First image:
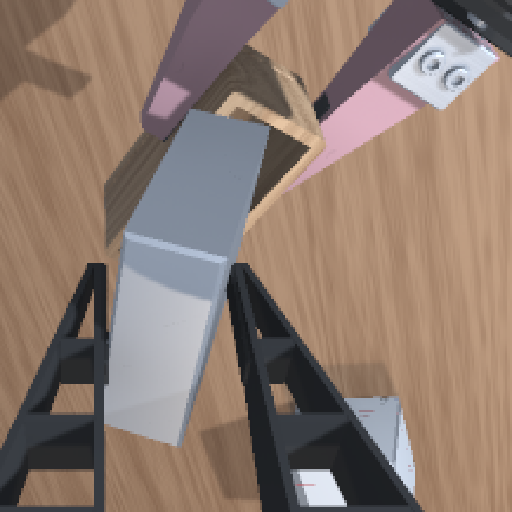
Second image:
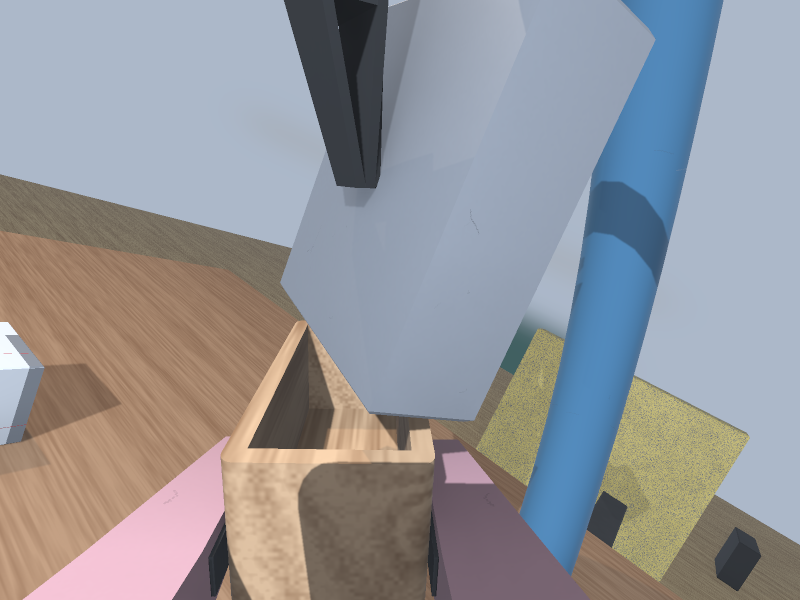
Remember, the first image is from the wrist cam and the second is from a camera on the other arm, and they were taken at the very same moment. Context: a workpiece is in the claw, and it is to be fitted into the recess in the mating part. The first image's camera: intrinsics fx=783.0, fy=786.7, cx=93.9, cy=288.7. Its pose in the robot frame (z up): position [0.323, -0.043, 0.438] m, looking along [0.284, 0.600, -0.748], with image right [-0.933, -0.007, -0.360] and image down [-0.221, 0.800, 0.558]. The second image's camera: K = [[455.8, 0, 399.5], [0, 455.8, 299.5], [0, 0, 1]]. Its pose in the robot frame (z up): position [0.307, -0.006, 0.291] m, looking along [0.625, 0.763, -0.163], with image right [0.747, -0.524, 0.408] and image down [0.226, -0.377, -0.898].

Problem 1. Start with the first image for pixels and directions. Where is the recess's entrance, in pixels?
[208, 202]

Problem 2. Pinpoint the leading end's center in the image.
[210, 206]

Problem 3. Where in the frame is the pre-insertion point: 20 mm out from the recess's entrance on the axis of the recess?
[217, 253]

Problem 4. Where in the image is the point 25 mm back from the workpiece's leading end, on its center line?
[190, 258]

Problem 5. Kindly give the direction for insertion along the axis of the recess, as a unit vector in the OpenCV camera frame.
[0.00, -0.70, 0.71]

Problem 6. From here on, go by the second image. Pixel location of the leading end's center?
[358, 343]

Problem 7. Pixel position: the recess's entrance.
[345, 369]

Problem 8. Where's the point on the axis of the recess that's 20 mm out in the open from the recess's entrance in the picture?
[345, 271]

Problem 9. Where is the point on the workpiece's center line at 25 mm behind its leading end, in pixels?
[408, 218]

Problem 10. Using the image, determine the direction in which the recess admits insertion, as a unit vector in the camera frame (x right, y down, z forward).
[-0.04, 0.96, 0.27]

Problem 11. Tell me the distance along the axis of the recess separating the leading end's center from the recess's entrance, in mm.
7 mm

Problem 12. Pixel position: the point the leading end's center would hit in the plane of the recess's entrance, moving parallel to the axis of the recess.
[357, 377]

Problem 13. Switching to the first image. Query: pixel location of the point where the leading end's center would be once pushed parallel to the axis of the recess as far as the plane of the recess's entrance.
[208, 189]

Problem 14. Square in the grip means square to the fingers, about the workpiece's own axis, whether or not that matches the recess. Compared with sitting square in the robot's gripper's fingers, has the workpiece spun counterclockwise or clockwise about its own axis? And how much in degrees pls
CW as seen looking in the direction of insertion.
clockwise, 6°

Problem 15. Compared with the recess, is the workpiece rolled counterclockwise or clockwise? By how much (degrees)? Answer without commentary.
counterclockwise, 26°

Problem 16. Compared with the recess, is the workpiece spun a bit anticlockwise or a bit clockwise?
anticlockwise

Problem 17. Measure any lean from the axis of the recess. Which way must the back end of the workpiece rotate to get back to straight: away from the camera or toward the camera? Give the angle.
Away from the camera, 13°

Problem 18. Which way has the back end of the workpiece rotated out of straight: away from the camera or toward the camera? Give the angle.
Toward the camera, 13°

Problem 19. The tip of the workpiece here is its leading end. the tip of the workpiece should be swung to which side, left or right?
left

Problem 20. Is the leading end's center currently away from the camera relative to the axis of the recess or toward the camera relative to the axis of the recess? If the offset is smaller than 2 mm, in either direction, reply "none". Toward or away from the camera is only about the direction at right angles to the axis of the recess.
toward

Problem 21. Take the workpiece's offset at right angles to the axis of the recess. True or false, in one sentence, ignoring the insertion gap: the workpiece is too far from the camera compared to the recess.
False, it is not too far from the camera.

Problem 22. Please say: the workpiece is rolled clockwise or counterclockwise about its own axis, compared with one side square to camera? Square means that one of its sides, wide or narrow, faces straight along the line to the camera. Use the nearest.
counterclockwise
